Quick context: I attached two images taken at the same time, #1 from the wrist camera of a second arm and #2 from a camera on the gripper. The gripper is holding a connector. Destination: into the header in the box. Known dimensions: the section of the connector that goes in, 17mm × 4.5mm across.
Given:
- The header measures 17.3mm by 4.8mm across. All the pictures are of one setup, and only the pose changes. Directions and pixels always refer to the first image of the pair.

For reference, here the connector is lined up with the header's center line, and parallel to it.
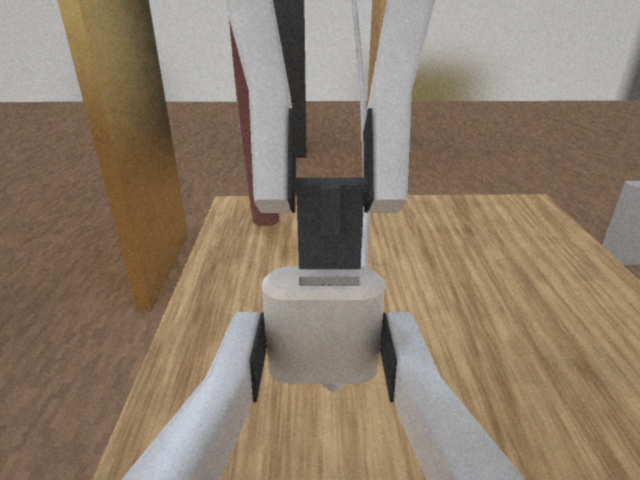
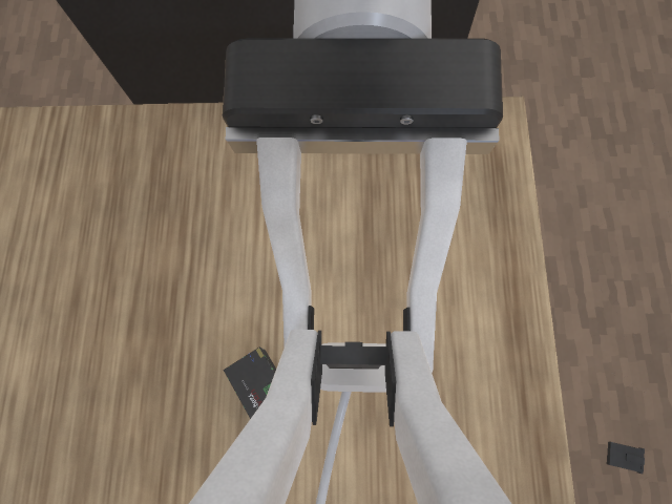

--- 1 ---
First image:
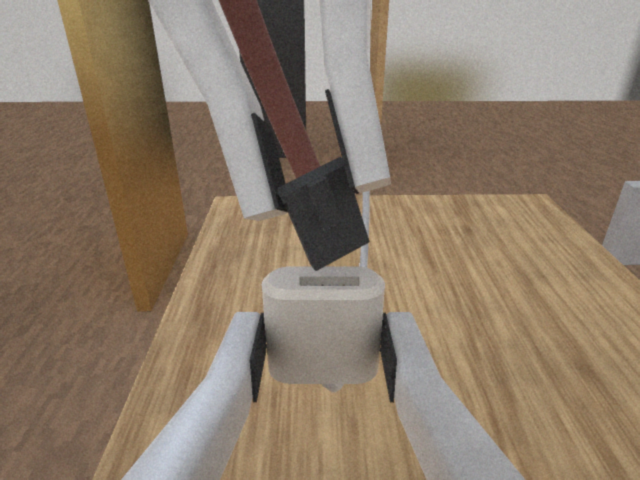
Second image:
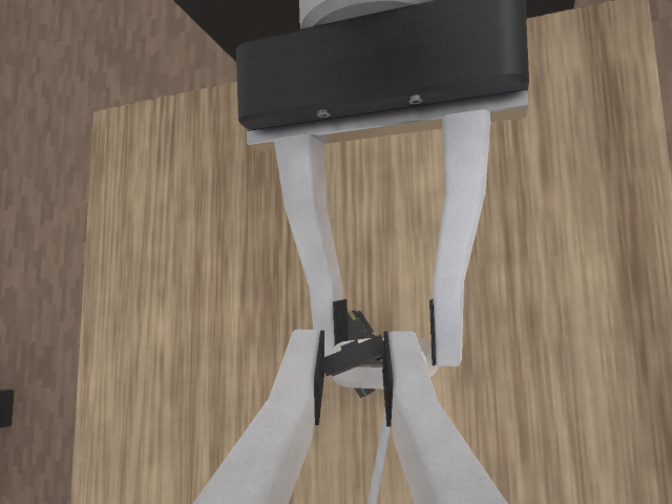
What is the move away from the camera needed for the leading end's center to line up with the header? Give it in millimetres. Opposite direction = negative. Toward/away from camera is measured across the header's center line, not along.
0

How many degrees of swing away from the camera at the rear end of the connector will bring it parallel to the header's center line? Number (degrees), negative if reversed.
8.9

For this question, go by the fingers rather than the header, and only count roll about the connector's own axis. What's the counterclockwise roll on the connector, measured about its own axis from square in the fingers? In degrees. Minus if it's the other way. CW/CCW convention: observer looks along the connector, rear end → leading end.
22.7

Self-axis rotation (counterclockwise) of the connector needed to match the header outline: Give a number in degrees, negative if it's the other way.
-22.8

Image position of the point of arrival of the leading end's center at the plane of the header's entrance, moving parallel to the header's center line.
(339, 281)

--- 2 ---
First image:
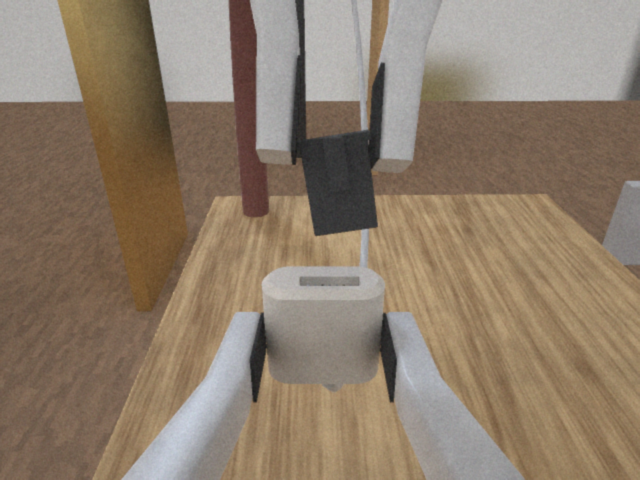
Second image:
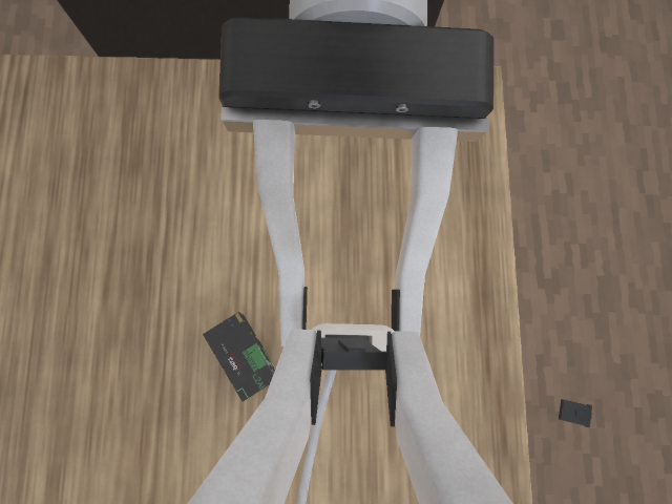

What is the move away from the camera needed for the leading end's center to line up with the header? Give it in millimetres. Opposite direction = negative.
-1

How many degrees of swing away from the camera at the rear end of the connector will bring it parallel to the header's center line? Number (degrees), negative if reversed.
-10.2

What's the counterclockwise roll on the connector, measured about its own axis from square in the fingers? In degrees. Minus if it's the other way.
-1.9

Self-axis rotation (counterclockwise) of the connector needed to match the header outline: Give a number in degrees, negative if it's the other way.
0.0

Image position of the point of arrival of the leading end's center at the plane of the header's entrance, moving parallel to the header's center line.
(344, 278)

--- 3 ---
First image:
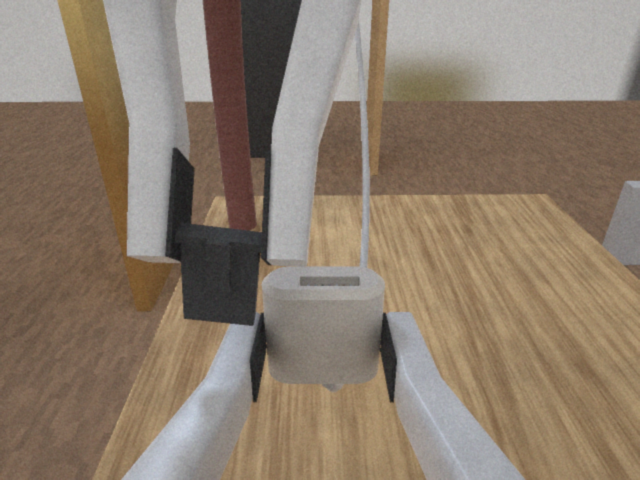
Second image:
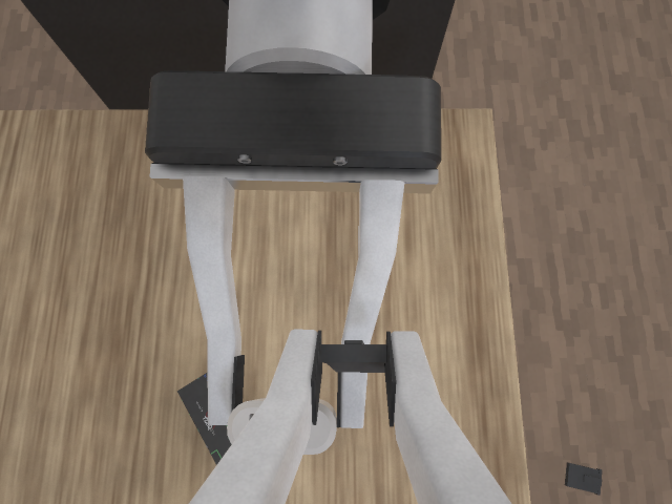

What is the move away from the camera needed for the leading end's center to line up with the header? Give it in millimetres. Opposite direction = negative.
15

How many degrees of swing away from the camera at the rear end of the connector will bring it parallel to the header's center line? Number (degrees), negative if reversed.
6.7

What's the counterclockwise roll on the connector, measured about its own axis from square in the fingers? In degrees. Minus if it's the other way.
-0.2

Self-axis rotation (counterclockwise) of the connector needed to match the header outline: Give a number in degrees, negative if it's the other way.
0.0

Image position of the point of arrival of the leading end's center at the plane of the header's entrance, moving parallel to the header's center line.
(220, 321)
